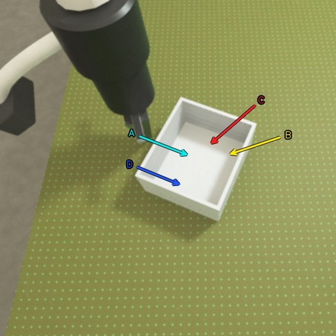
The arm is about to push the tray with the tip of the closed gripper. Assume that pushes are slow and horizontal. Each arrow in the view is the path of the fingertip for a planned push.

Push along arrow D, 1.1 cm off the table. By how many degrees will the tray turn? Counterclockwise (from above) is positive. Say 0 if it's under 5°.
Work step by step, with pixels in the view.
The push goes from [137, 167] to [178, 184].
In the view, it goes mostly right.
The center of mass is at [199, 160].
The push's line passes below the center of mass.
Pushing right, below the center of mass, turns it counterclockwise.
Answer: 29
